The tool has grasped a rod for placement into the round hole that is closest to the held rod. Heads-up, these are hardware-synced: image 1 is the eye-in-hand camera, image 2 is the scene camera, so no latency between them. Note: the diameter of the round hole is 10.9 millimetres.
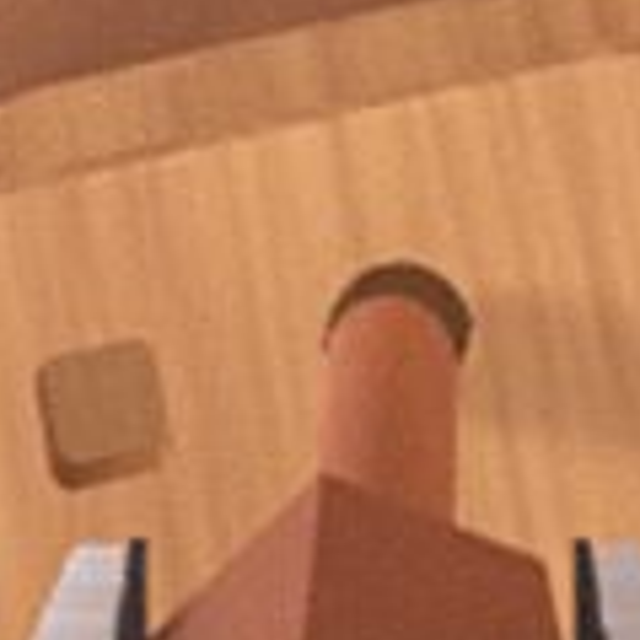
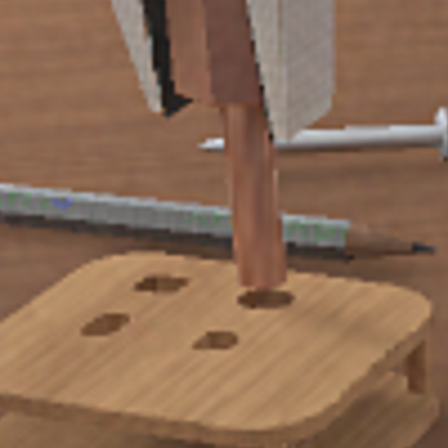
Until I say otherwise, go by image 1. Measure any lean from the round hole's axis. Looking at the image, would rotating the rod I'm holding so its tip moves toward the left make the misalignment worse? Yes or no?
No

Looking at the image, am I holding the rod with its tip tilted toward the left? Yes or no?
No

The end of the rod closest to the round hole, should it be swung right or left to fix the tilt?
It should be swung left.

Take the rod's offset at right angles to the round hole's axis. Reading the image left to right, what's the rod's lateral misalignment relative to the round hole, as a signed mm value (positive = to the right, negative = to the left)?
-0.7 mm

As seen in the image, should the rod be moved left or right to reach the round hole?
Right
